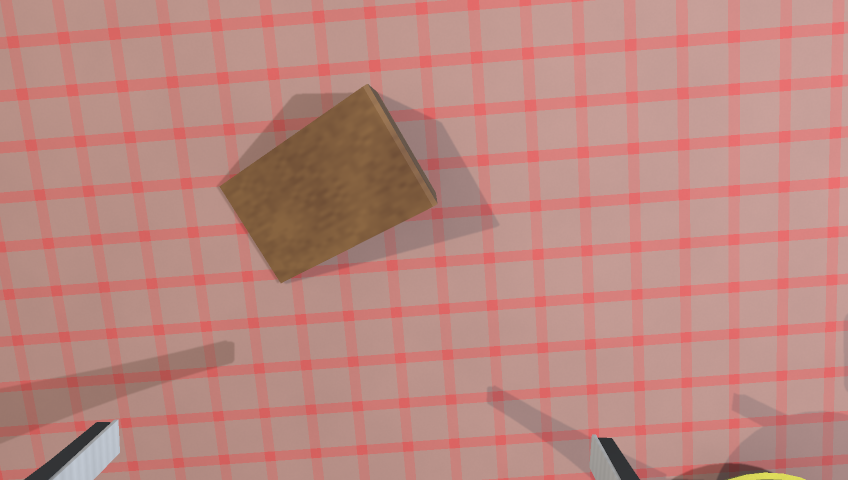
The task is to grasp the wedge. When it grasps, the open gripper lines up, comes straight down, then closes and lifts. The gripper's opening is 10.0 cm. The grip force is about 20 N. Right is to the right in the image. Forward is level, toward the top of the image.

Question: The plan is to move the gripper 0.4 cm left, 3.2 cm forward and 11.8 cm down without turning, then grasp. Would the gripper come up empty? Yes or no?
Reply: Yes

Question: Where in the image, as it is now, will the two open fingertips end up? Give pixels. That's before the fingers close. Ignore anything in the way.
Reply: (246, 216) and (506, 224)

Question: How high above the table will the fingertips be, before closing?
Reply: 4.2 cm
